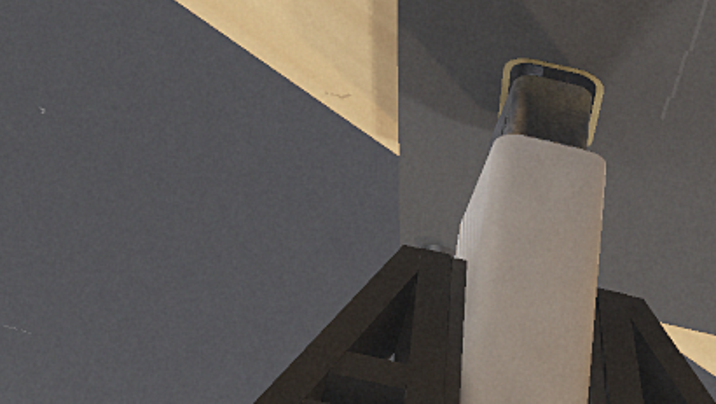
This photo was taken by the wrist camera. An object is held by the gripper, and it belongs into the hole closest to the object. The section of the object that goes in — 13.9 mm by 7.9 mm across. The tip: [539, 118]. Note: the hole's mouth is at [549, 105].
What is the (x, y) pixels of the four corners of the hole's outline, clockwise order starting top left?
[511, 58], [599, 77], [583, 149], [503, 131]
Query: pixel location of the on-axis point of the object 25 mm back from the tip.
[511, 347]
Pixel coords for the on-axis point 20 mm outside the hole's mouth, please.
[505, 289]
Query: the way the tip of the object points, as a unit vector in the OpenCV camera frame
[0.11, -0.72, 0.69]
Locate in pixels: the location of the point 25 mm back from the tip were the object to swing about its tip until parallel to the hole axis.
[483, 355]
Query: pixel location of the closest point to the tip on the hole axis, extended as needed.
[546, 115]
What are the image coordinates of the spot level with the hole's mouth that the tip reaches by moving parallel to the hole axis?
[542, 108]
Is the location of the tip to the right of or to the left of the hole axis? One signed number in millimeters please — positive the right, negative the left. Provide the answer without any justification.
-1
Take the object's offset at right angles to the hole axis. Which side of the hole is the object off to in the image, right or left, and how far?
Left, 1 mm
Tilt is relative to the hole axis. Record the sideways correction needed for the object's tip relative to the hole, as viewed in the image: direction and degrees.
Right, 5°
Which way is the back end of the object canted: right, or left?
It's canted right.
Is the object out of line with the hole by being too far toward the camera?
No
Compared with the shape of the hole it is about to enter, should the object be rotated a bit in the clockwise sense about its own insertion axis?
No
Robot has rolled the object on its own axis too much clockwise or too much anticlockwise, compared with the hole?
clockwise
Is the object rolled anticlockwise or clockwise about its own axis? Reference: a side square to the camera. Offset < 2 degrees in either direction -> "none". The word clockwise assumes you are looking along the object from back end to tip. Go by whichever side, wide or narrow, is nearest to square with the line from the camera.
clockwise
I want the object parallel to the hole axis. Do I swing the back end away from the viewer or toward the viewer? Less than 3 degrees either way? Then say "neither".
away
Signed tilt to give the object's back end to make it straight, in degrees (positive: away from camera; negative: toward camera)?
+7°
